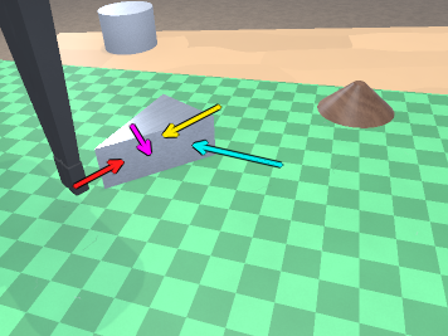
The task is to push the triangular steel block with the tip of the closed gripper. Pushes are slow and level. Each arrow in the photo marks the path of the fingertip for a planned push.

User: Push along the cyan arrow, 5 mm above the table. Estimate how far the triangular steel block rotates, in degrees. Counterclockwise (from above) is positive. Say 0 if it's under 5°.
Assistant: 26
